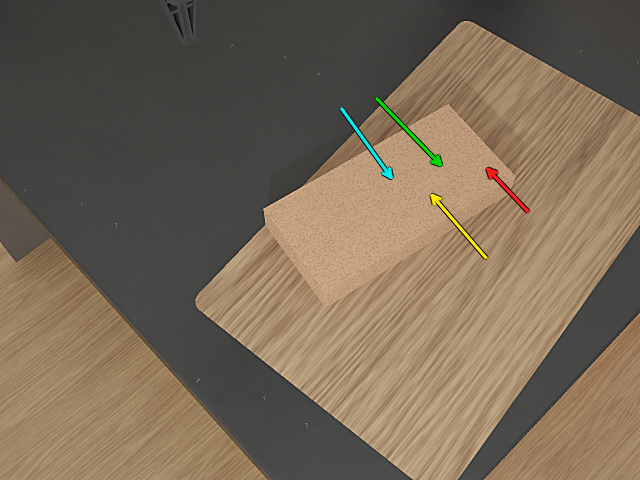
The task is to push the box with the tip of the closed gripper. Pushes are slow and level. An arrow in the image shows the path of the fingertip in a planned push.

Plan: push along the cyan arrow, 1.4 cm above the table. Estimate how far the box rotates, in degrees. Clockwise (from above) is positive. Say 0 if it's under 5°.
8
